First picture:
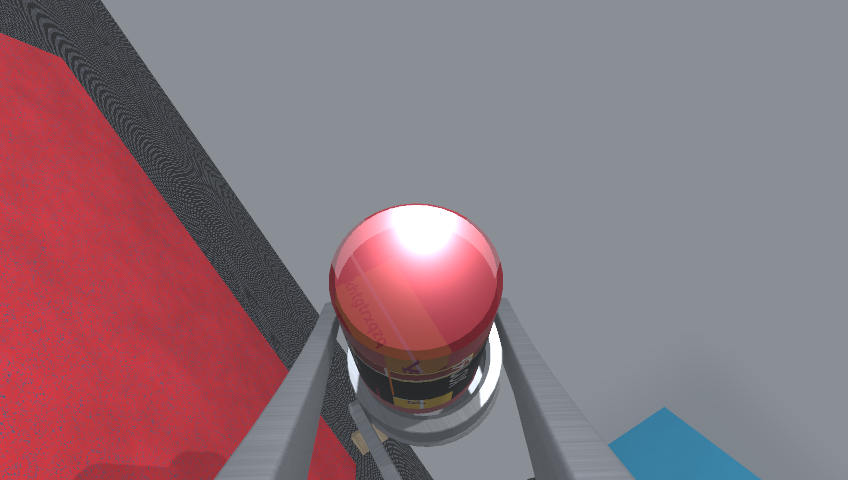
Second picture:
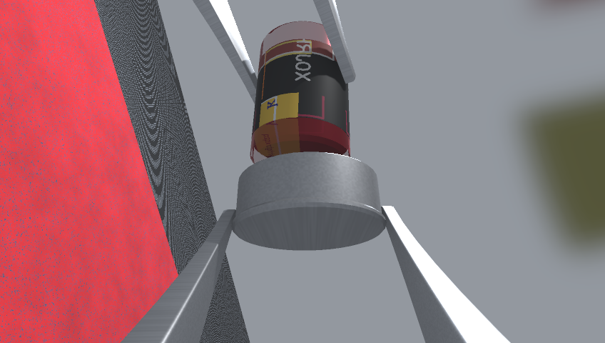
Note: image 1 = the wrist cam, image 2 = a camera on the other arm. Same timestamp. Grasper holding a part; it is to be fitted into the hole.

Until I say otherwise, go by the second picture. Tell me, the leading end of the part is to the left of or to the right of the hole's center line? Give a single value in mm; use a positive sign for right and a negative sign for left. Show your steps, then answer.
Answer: Leading end at [300, 162], hole at [307, 185]
Gap along the axis ≈ 11.3 mm
Pushed straight in, it lands at [300, 183]
Its miss has a component of 7.6 px left
Scale that way ≈ 2.04 px/mm
Offset = 7.6 / 2.04 = 3.7 mm
=> -3.7
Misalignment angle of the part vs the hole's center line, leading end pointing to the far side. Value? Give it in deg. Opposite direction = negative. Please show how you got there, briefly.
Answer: Leading end at [300, 162]
50 mm back along its center line: [302, 82]
If it were straight, that would be at [299, 84]
The difference has a component of 2.5 px to the near side
At about 1.19 px/mm, that's 2.5 / 1.19 = 2.1 mm
Its tail end leans asin(2.1 / 50) = 2° that way, so its leading end points to the far side
=> 2
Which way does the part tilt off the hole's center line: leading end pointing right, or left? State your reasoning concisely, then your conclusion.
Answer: Leading end at [300, 162]
50 mm back along its center line: [302, 82]
If it were straight, that would be at [299, 84]
The difference has a component of 3.6 px right
At about 1.78 px/mm, that's 3.6 / 1.78 = 2.0 mm
Its tail end leans asin(2.0 / 50) = 2° that way, so its leading end points left
=> left
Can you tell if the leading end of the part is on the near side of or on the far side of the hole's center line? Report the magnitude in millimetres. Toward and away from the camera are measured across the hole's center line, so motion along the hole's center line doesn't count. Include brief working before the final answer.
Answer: The second picture: leading end at [300, 162], hole at [307, 185]
The first picture: leading end at [417, 351], hole at [424, 350]
Let g be the gap along the axis, d the offset away from the second picture's camera, and s the offset to the right in the second picture
s ≈ -3.7 mm
In the second picture it looks 11.3 mm out along the axis: 0.91 g - 0.41 d = 11.3
In the first picture it looks 0.3 mm out along the axis: 0.33 g + 0.87 d + 0.36 s = 0.3
Solving: g = 11.3 mm, d = -2.4 mm
=> near side, 2.4 mm
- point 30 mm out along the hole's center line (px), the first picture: [420, 324]
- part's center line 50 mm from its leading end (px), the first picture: [416, 301]
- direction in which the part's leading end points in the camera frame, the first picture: [-0.01, 0.51, 0.86]
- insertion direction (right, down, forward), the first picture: [0.05, 0.53, 0.85]
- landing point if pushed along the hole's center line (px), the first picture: [419, 359]
